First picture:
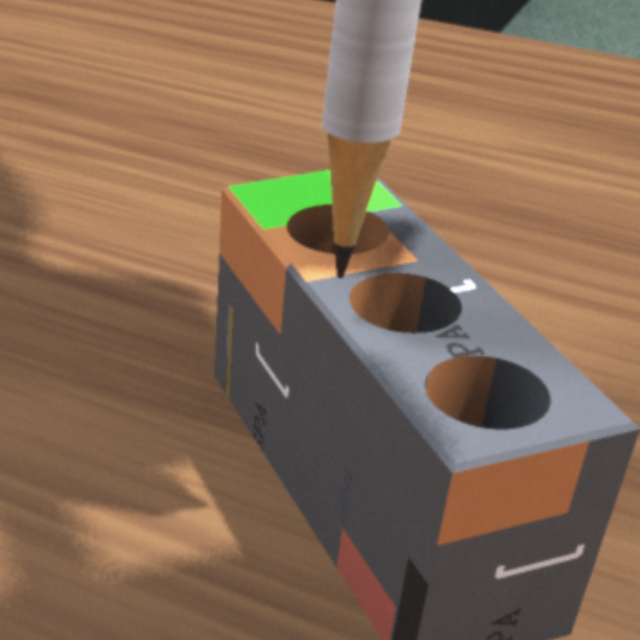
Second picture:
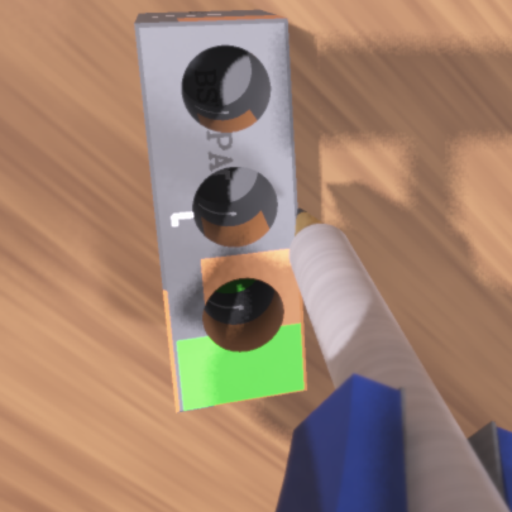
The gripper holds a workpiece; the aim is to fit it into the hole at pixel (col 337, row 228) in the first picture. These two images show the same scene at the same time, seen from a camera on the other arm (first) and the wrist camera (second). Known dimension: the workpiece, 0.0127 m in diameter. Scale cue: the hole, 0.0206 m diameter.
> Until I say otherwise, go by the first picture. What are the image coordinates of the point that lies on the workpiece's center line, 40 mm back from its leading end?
(371, 50)
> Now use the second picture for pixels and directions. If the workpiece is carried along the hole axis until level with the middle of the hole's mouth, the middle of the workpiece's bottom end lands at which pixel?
(293, 200)
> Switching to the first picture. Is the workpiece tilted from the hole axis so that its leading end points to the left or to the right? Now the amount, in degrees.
left, 1 deg
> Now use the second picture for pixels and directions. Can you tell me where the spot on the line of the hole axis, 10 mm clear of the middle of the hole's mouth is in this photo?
(248, 332)
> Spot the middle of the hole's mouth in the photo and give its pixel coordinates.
(244, 315)
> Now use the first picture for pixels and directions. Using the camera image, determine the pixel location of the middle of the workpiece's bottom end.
(340, 276)
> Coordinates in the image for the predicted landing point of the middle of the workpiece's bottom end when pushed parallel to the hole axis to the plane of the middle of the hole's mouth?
(335, 316)
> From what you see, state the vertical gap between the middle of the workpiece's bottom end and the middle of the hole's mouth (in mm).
8.4 mm
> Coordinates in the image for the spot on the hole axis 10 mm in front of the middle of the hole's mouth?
(342, 183)
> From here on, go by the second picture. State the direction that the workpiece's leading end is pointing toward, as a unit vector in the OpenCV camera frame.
[-0.26, -0.28, 0.92]
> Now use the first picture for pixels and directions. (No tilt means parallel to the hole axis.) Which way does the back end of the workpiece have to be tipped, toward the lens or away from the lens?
Toward the lens
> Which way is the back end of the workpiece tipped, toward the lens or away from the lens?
Away from the lens
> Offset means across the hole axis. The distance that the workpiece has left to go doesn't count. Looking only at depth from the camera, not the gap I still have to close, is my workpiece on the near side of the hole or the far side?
It's on the near side.
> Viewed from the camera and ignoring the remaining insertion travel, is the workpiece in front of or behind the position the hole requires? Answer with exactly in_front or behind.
in_front
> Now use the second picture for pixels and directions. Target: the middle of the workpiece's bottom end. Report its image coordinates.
(299, 210)
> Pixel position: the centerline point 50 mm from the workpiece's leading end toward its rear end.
(341, 298)
